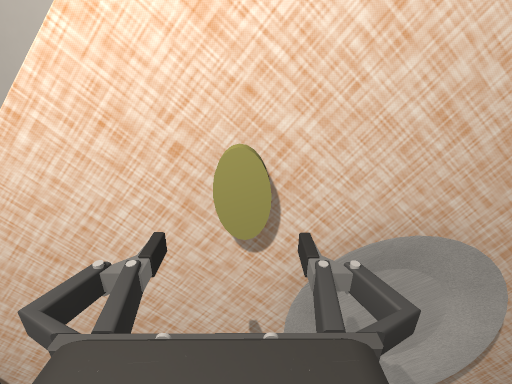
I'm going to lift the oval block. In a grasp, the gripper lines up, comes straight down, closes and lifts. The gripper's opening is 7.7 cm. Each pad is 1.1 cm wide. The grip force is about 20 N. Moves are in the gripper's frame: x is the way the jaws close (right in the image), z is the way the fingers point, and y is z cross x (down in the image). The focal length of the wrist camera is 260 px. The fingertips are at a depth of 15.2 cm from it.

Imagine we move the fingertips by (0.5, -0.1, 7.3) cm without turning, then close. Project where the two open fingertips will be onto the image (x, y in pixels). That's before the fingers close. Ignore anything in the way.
(198, 192) and (290, 193)

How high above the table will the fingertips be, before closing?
0.5 cm

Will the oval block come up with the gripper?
Yes

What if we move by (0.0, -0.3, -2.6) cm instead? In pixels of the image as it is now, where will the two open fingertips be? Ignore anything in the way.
(149, 266) and (307, 266)

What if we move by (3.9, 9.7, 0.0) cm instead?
(235, 354) and (340, 353)

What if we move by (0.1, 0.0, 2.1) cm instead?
(177, 223) and (294, 224)

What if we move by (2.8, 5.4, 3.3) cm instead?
(223, 276) and (321, 276)

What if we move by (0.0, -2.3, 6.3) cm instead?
(187, 170) and (287, 171)

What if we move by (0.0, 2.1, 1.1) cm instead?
(175, 260) and (292, 260)

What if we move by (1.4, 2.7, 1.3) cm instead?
(198, 265) and (312, 265)
